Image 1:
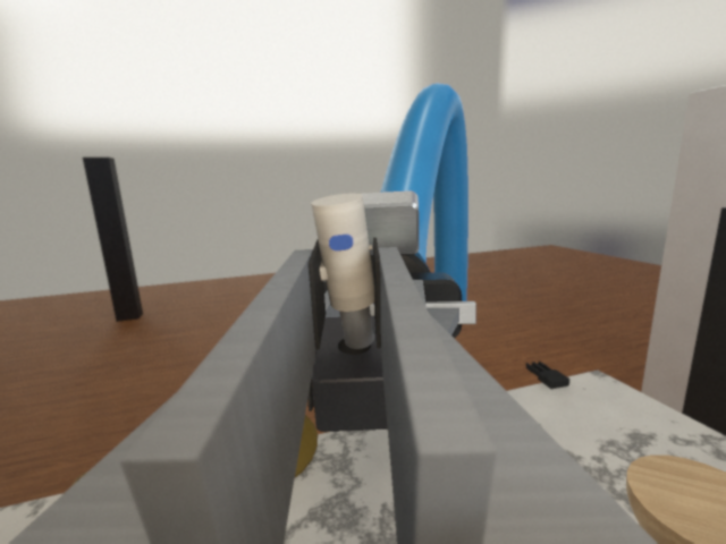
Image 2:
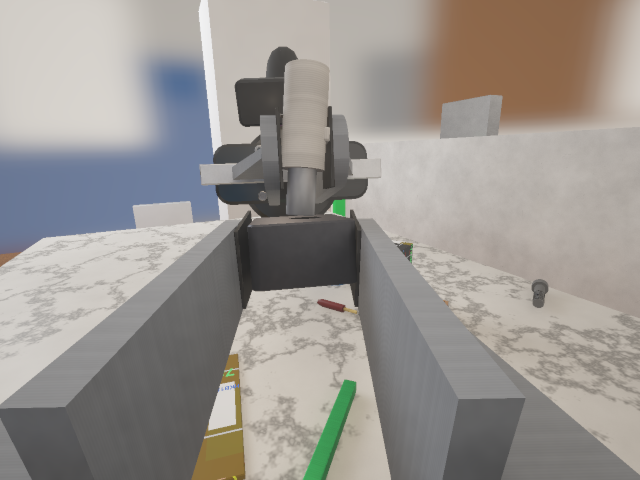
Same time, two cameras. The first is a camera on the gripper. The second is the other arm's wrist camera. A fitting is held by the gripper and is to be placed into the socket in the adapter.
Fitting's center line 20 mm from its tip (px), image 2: (303, 147)
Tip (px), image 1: (359, 340)
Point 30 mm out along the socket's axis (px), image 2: (299, 115)
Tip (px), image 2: (300, 215)
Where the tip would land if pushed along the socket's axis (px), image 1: (359, 343)
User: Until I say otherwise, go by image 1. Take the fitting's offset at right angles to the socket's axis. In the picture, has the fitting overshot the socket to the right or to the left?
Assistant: It has overshot to the right.
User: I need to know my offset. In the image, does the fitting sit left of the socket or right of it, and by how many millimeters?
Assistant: Right of it, 1.6 mm
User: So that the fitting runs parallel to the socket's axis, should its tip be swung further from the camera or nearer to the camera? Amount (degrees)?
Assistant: 1 degree nearer
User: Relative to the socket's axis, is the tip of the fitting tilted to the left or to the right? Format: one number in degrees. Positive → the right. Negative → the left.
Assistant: 6
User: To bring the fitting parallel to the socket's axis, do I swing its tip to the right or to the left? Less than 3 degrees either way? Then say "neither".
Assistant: Left
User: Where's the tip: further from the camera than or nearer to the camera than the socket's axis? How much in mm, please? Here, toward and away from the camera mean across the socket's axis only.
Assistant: 0.7 mm further
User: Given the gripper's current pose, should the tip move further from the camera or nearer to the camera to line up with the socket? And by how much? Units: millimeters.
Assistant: 0.7 mm nearer
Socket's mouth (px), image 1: (354, 344)
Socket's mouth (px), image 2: (305, 217)
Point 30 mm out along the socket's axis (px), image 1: (350, 247)
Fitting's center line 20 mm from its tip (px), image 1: (349, 279)
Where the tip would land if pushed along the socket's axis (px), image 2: (300, 218)
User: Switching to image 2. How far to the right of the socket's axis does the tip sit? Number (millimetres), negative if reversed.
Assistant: -1.5
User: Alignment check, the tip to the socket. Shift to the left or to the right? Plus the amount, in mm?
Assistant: 1.5 mm right
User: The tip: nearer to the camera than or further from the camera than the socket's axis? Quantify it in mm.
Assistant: 0.8 mm nearer
